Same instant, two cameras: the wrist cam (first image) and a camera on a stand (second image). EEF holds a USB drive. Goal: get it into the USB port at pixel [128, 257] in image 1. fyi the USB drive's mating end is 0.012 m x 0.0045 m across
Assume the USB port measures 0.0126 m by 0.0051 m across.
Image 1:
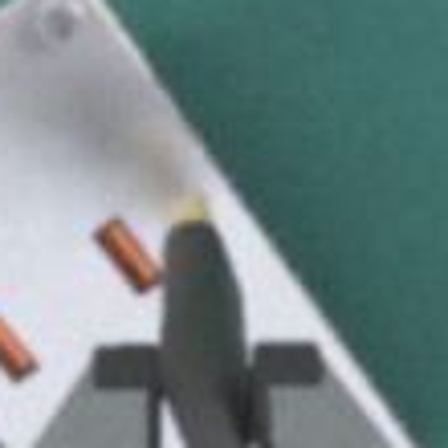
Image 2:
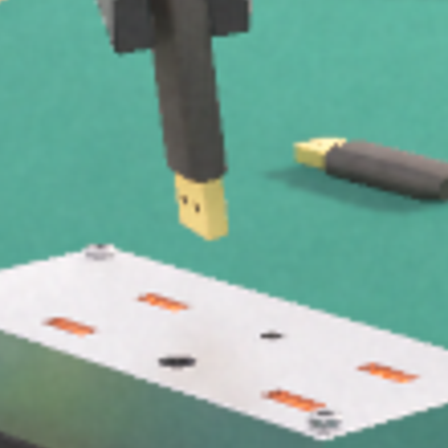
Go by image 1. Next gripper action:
Swing the USB drive's rear end 9° right and 3° towards the camera, pivoting on its leading end. Roll it 15° counterclockwise, as seen from its rear end. Shift the USB drive 10.9 mm left and 3.9 mm away from the camera. Then guide it straight in.
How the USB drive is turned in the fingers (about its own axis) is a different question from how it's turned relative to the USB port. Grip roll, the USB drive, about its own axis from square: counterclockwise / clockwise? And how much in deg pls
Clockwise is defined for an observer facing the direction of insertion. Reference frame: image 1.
counterclockwise, 18°
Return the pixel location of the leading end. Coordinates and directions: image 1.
(201, 233)
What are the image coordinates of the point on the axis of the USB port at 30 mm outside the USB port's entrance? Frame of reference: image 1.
(151, 335)
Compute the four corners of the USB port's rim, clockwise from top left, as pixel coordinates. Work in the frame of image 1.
(88, 234), (117, 214), (167, 280), (139, 299)
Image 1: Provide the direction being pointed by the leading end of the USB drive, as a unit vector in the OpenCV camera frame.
[-0.01, -0.52, 0.86]
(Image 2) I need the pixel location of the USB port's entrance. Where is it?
(162, 302)
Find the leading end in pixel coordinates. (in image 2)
(204, 228)
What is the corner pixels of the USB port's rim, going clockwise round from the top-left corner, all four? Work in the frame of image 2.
(131, 297), (151, 292), (194, 306), (174, 311)
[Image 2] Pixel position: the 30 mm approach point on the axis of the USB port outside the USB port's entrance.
(161, 146)
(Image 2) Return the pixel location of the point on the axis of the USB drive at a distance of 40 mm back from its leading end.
(179, 28)
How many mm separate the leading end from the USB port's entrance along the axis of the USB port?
12.0 mm
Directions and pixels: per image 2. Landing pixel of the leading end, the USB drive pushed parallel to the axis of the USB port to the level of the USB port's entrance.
(205, 289)
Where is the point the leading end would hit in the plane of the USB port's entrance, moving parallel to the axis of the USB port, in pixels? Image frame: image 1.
(189, 207)
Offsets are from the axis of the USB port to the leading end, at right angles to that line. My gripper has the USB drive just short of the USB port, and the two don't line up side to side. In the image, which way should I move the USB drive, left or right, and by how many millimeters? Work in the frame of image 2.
Left, 8.1 mm
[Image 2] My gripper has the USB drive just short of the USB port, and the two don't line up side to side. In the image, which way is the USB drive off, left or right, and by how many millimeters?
Right, 8.1 mm
